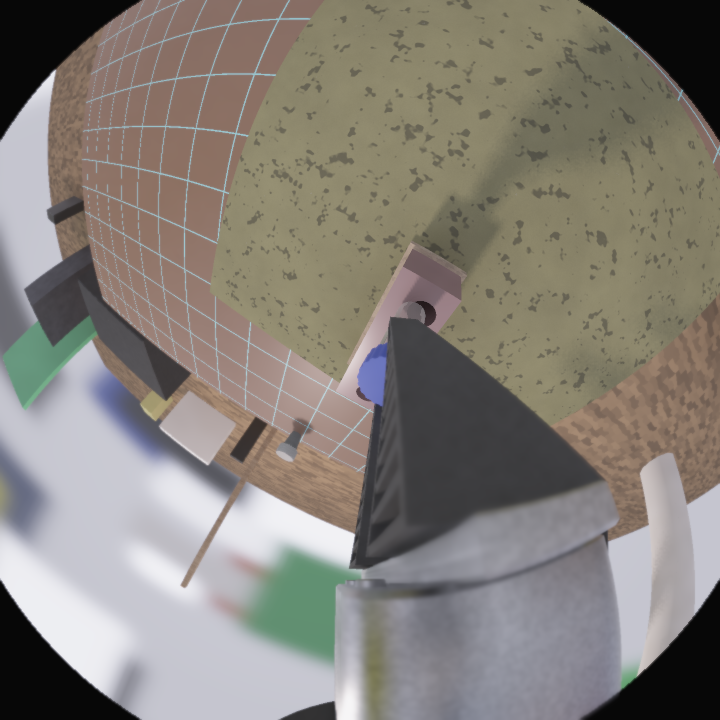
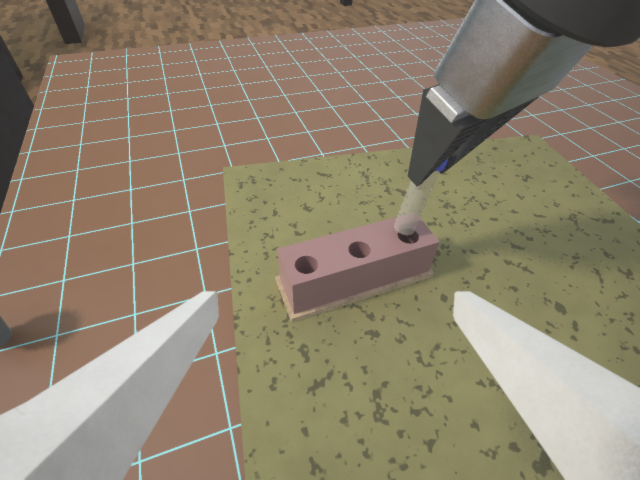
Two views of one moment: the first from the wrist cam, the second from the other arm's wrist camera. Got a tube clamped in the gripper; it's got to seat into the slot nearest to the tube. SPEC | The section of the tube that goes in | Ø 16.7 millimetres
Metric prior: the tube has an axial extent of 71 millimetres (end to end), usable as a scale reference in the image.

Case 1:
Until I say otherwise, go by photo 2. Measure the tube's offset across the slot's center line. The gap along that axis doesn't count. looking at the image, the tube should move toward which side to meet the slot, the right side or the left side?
the right side
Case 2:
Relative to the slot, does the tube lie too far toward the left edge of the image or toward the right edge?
It lies too far toward the left edge.
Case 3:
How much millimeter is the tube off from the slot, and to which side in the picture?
5 mm to the left
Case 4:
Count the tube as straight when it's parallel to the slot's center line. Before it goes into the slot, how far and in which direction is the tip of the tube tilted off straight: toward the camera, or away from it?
9° toward the camera
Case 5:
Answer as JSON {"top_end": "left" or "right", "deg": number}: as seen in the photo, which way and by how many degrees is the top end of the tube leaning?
{"top_end": "right", "deg": 6}
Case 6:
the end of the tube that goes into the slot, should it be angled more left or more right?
right
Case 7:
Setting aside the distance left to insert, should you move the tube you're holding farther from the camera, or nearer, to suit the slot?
Nearer
